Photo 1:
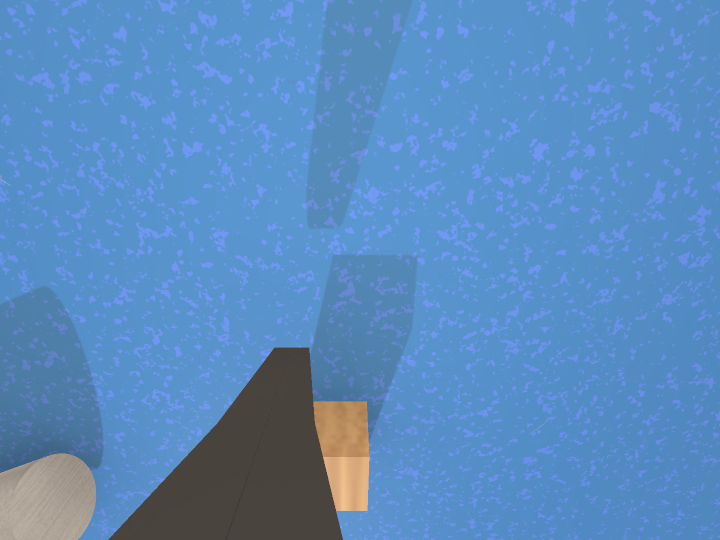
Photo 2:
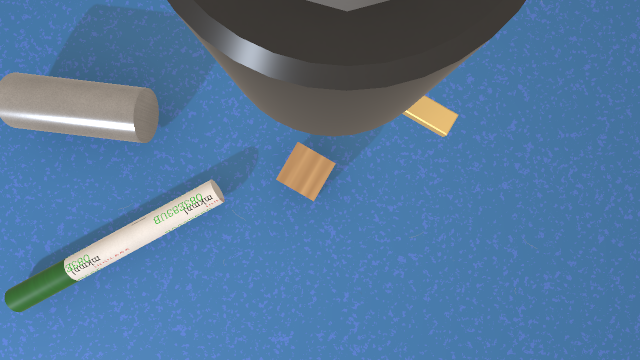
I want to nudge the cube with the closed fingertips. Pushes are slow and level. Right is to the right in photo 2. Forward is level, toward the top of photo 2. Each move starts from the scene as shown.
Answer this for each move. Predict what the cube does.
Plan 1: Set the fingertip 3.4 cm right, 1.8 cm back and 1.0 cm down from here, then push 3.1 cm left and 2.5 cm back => It slides, and turns clockwise by about 20° (seen from above).
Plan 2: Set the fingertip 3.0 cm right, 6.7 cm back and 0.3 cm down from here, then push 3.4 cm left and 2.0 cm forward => It slides along with almost no turn.
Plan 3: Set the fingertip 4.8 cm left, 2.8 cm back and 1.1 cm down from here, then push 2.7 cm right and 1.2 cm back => It slides along with almost no turn.
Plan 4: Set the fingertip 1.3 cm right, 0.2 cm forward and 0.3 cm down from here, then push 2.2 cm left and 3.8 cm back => It slides along with almost no turn.
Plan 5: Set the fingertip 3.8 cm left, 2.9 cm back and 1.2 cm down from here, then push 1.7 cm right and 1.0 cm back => It slides along with almost no turn.
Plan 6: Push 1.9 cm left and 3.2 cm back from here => It slides, and turns counterclockwise by about 20° (seen from above).
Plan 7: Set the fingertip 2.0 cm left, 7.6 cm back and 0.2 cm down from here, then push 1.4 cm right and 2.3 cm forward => It slides, and turns counterclockwise by about 20° (seen from above).
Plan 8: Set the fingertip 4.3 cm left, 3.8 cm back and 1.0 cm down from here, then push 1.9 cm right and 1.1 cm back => It slides, and turns counterclockwise by about 15° (seen from above).
